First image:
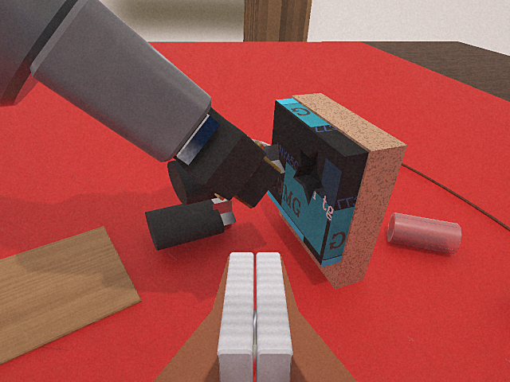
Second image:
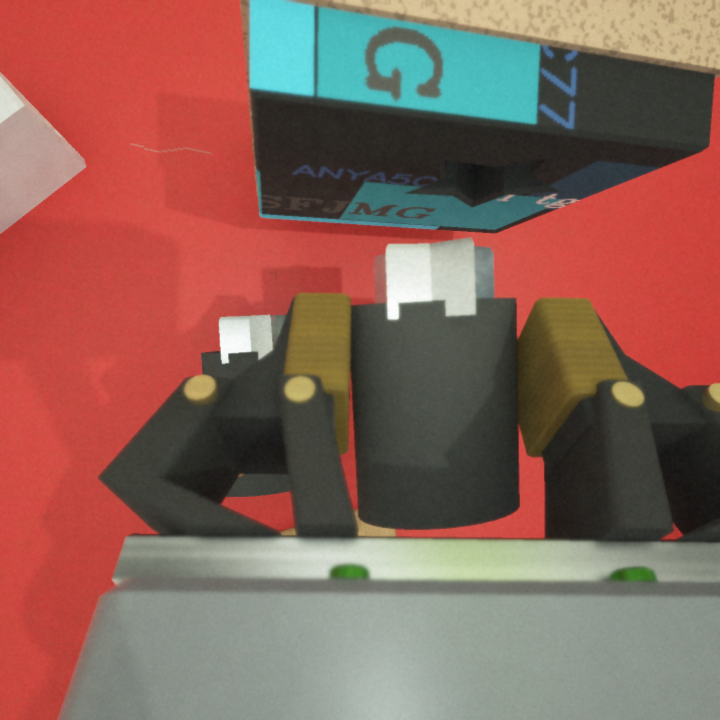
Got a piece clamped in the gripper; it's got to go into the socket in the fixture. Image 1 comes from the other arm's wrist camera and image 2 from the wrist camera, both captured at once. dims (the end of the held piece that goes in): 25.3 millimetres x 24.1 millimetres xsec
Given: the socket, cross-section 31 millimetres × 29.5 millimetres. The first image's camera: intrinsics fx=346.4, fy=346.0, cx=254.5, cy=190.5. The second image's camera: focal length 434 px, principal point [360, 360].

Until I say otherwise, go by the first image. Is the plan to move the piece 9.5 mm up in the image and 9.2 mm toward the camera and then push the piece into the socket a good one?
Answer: Not yet. That move goes the wrong way. Swing the piece's back end 2° up in the image and 3° away from the camera, pivoting on its leading end. Turn it 5° clockwise, as seen from its back end. Move the piece 9.5 mm down in the image and 9.2 mm toward the camera. Then push it straight in.
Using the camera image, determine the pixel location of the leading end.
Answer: [273, 162]
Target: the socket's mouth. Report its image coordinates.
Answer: [307, 174]
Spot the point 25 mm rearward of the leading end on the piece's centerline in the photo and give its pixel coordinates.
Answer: [232, 171]
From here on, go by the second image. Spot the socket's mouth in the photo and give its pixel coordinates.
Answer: [485, 184]
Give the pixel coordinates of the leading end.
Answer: [430, 249]
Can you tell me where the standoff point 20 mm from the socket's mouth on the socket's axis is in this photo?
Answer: [481, 279]
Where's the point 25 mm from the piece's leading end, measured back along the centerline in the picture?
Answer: [435, 370]
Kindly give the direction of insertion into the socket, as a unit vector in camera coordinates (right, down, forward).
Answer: [0.02, -1.00, -0.08]
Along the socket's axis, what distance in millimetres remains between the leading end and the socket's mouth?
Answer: 14.8 mm
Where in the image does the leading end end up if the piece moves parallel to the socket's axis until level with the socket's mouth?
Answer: [433, 174]
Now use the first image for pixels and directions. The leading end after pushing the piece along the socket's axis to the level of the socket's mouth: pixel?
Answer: [297, 159]
